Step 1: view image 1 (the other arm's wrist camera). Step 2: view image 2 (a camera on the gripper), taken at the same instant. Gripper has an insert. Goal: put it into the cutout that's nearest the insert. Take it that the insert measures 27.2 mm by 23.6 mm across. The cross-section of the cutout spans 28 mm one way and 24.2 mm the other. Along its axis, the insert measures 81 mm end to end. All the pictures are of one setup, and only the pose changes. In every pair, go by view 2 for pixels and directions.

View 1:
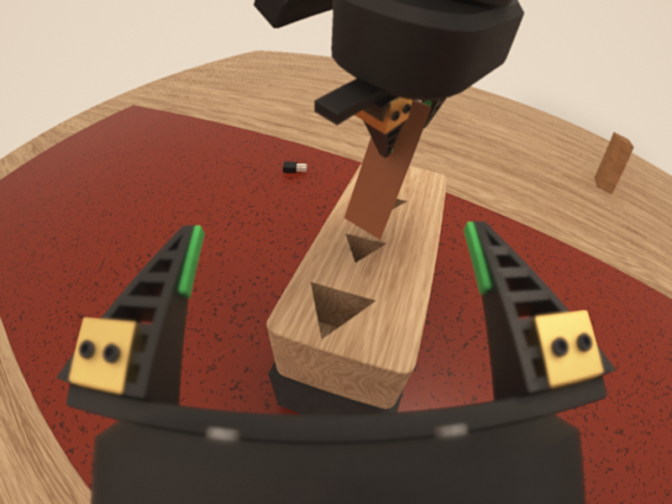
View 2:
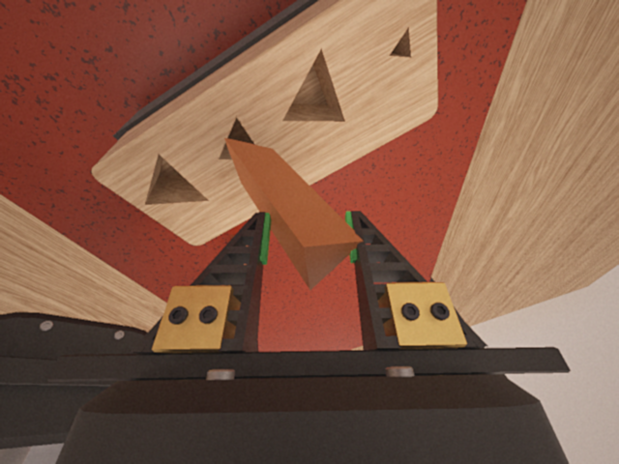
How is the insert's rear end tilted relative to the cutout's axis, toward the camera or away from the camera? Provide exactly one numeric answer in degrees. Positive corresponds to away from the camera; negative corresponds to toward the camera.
0
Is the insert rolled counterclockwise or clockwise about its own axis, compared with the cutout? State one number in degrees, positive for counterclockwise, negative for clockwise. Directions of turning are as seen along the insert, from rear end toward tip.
40
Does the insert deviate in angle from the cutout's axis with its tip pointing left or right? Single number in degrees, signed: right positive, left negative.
-17
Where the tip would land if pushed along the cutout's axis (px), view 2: (245, 146)

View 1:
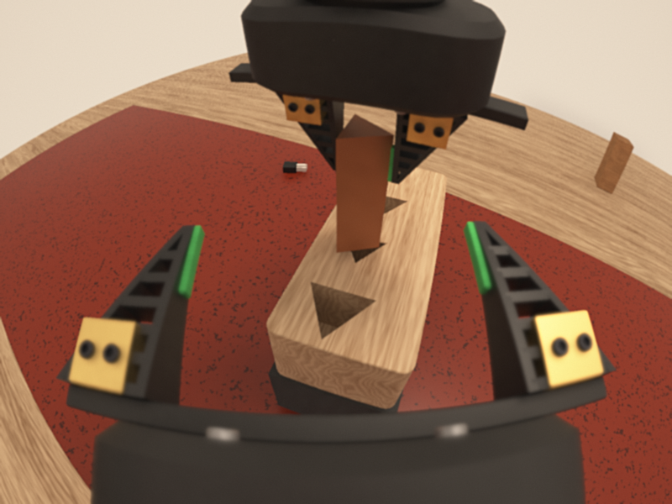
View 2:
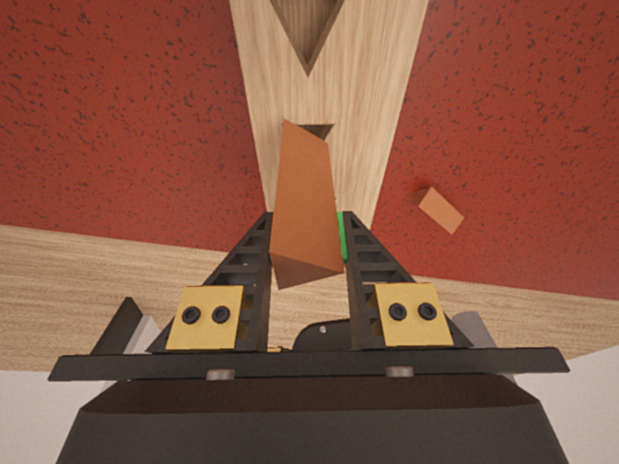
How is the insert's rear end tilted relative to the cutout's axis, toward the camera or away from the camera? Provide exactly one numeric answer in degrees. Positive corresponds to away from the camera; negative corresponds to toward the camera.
7
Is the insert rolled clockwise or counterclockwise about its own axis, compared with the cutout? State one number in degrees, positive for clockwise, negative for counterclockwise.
31
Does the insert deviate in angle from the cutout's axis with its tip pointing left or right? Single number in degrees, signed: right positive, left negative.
0
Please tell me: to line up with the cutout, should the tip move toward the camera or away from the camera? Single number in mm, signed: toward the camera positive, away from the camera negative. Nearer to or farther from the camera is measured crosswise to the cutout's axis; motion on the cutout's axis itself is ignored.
0.6
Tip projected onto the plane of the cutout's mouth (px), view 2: (299, 140)

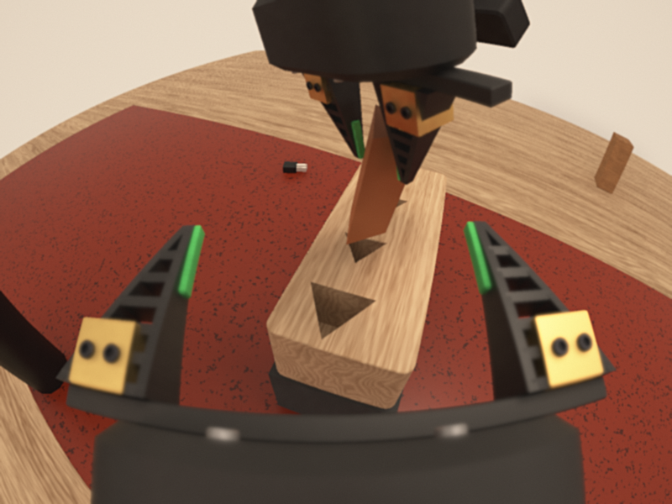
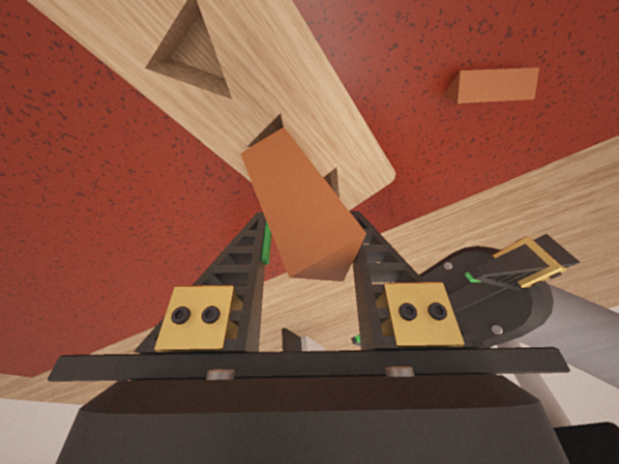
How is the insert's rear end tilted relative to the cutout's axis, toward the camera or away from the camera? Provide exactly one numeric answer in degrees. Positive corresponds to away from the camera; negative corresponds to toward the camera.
3
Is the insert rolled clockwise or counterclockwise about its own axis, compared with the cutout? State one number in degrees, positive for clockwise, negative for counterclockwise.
17
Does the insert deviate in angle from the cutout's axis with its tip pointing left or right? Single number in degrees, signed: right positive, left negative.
-16
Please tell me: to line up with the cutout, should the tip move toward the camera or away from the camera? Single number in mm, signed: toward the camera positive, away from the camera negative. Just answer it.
1.1
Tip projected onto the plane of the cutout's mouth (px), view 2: (269, 142)

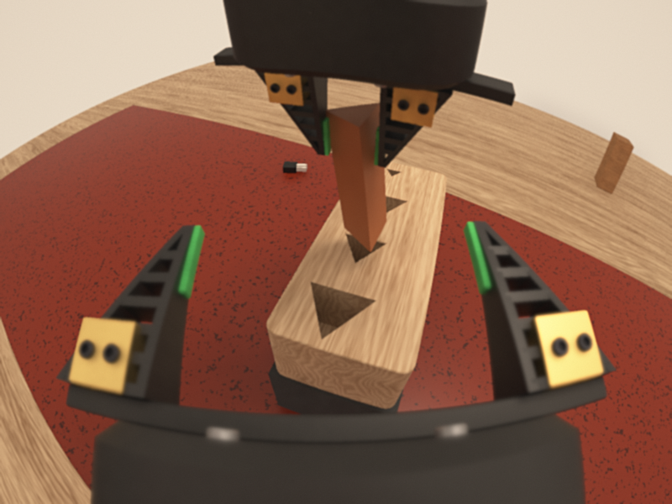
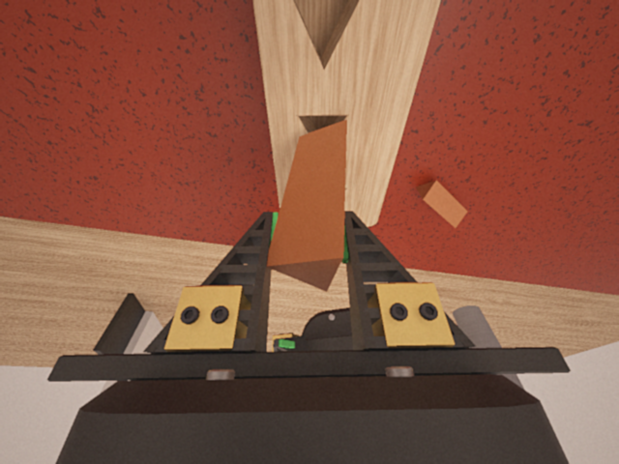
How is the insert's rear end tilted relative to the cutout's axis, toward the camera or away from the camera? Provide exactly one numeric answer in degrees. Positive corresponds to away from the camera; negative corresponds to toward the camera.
6
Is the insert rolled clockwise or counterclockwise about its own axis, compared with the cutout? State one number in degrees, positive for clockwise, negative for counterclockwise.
-23
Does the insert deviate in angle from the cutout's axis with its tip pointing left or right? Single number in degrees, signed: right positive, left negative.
9
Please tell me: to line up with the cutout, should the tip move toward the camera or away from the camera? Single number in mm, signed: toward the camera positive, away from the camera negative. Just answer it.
1.6
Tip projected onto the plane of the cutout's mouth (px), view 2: (325, 132)
